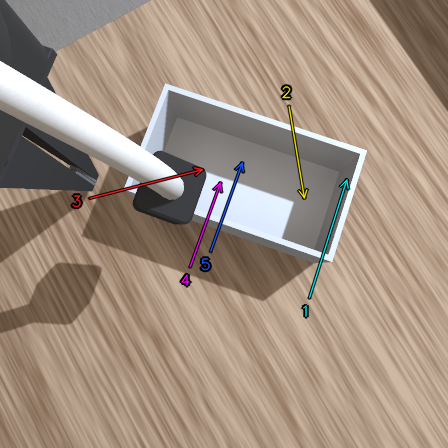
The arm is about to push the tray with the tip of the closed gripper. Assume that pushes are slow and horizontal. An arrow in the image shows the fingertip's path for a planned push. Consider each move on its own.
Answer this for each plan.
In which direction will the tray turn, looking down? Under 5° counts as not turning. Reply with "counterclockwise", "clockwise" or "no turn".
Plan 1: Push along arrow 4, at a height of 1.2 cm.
clockwise
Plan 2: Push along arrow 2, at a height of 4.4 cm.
clockwise
